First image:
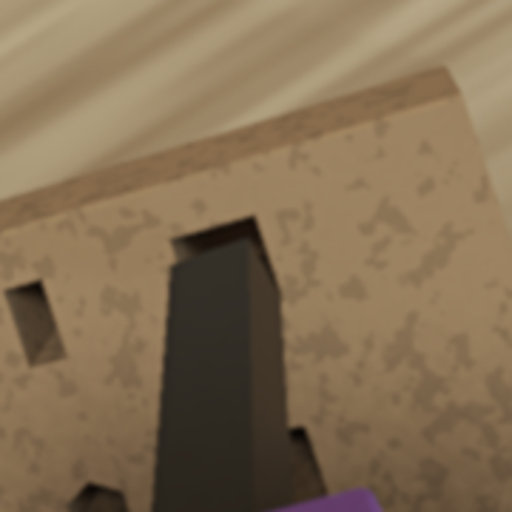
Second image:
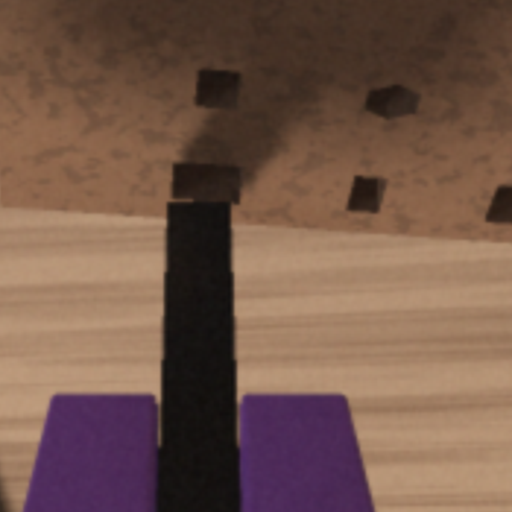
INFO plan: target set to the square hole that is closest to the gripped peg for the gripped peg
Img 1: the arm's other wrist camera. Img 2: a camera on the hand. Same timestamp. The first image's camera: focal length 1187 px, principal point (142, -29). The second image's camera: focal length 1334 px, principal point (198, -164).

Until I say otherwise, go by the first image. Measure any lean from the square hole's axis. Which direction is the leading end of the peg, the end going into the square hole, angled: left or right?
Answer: left

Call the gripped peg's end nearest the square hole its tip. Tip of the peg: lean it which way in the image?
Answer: Right

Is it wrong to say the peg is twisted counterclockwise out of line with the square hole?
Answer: No

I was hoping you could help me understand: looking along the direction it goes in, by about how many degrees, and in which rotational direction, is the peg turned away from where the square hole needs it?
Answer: 4° counterclockwise

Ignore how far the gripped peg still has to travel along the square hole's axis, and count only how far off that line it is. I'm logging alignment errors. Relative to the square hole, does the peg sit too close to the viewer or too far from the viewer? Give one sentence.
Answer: It sits too close to the viewer.

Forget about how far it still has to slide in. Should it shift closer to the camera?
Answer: No

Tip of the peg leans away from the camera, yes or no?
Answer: No

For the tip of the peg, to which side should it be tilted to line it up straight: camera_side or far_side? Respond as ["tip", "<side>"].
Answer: ["tip", "far_side"]
